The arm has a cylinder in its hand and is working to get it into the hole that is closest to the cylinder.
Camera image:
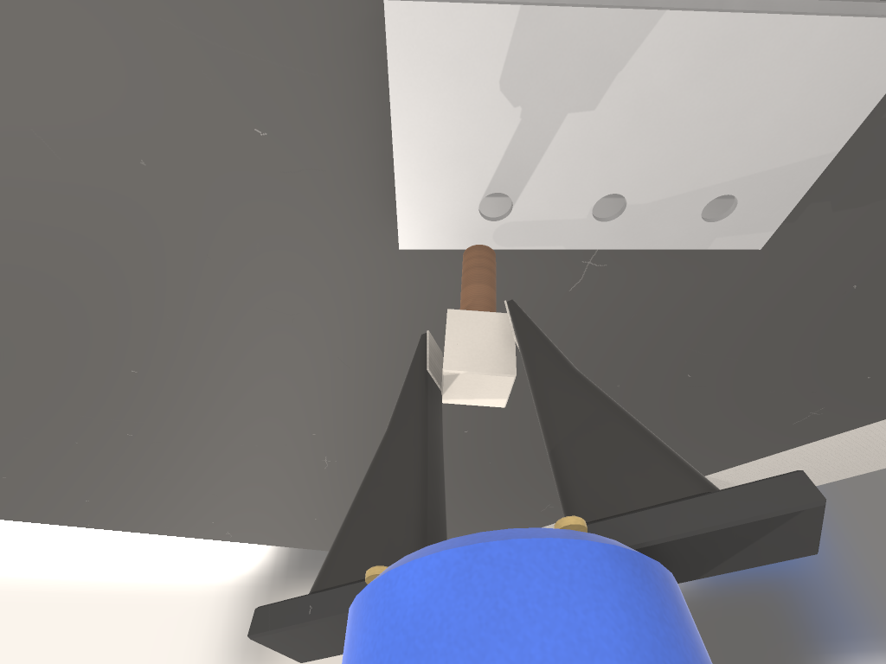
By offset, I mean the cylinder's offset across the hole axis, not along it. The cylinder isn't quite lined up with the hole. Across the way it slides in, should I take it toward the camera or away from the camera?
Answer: toward
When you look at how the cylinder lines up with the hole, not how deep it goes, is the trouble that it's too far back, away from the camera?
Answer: Yes
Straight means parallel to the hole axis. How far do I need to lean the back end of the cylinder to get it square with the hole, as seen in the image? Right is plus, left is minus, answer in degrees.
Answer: 6°
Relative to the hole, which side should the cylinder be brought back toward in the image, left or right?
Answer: Right
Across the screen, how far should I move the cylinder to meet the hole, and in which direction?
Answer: 9 mm to the right
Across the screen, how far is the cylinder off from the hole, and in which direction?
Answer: 9 mm to the left
